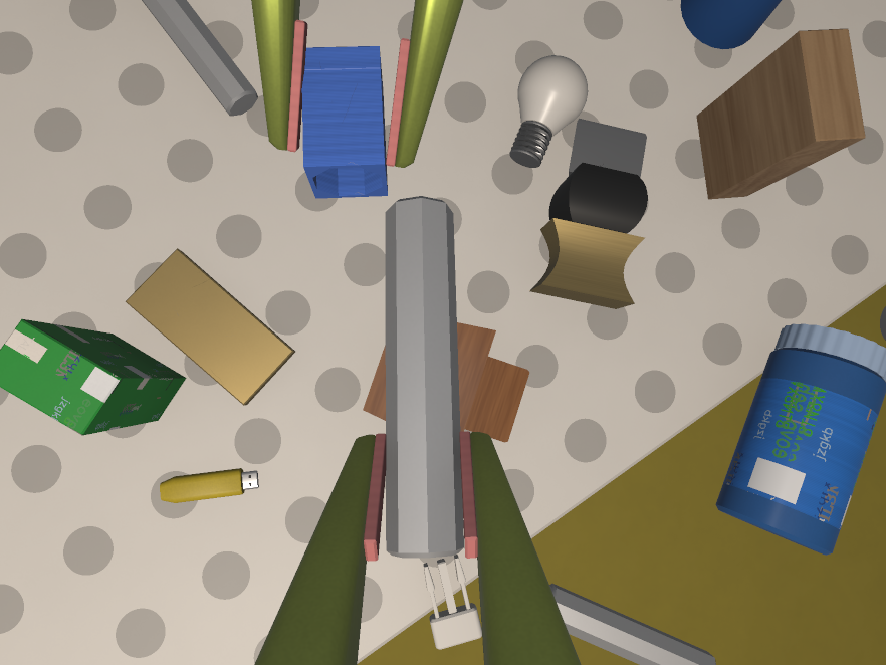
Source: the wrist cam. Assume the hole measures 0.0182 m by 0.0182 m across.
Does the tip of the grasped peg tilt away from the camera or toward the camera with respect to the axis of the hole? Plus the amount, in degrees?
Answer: 3 degrees away
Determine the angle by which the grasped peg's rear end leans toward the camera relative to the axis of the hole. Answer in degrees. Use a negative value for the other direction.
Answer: +3
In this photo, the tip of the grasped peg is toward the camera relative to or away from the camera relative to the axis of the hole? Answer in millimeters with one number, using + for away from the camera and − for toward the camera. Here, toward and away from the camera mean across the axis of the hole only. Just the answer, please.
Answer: -3.7
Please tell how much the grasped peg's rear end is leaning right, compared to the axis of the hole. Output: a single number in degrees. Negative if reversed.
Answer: -2
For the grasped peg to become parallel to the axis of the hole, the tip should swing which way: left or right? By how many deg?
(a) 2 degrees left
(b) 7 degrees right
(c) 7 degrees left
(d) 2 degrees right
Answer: a
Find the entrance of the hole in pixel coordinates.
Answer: (348, 182)
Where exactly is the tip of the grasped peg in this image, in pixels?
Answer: (419, 208)
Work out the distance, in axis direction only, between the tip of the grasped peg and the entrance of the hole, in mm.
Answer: 9.7
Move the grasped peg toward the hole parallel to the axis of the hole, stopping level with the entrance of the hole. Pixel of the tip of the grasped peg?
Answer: (417, 174)
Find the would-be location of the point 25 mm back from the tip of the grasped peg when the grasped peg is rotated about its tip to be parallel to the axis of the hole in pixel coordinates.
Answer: (424, 299)
